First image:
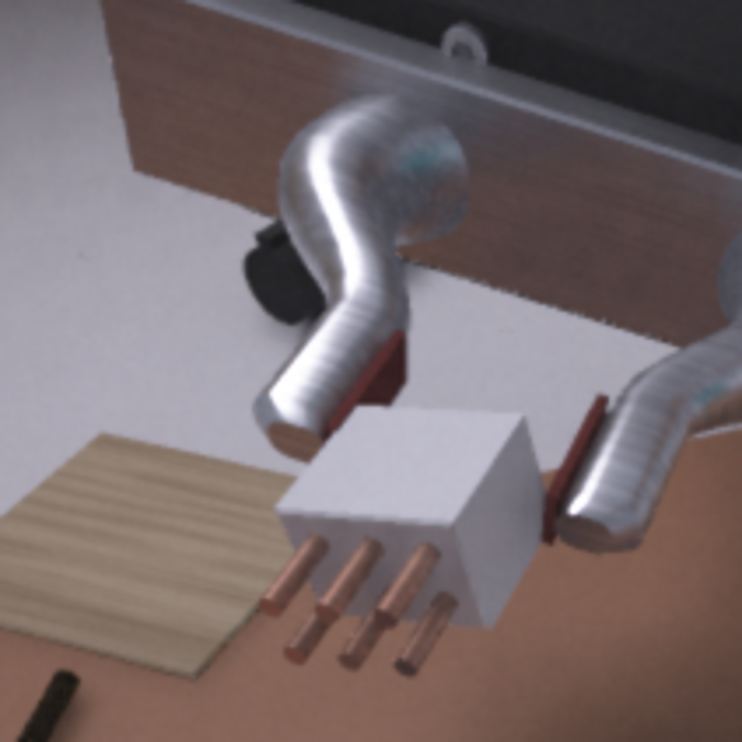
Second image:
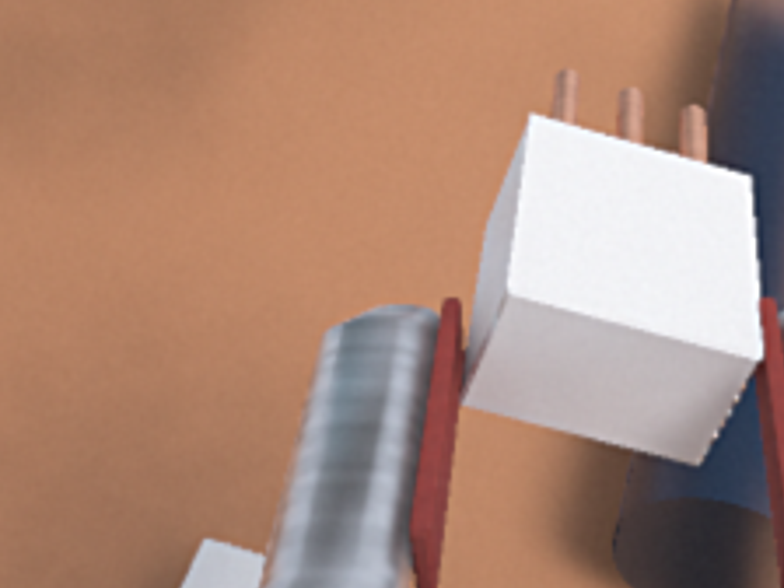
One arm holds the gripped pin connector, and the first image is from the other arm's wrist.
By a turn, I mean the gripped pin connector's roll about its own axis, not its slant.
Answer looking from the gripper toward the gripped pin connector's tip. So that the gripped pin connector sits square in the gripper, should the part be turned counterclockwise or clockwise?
counterclockwise

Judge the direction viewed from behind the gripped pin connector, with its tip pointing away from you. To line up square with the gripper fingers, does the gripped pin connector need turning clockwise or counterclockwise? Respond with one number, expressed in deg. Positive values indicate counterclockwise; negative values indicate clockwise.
18.7

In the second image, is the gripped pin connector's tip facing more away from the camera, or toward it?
away

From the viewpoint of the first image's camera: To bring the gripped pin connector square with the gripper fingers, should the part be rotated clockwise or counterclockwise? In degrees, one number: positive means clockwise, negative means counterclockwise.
18.7
